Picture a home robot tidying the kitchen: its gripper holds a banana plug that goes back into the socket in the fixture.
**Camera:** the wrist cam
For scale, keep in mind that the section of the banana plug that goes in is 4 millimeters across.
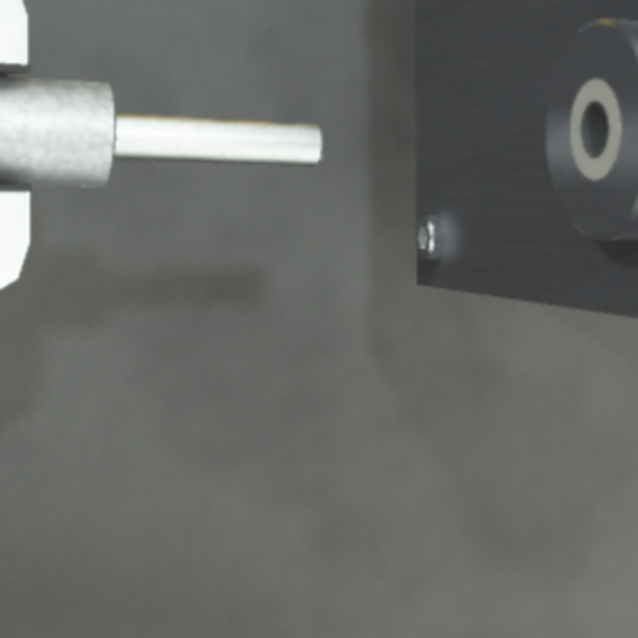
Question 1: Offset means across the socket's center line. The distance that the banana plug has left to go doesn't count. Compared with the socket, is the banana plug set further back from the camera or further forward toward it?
Further back
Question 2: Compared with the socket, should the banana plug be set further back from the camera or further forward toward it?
Further forward
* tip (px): (320, 145)
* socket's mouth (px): (595, 129)
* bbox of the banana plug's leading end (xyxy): [316, 130, 325, 159]
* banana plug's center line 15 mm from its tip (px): (143, 137)
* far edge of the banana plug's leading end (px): (316, 145)
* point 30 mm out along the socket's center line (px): (174, 121)
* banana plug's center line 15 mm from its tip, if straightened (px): (143, 143)
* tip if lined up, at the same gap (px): (458, 126)
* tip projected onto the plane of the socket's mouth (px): (435, 146)
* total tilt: 2°
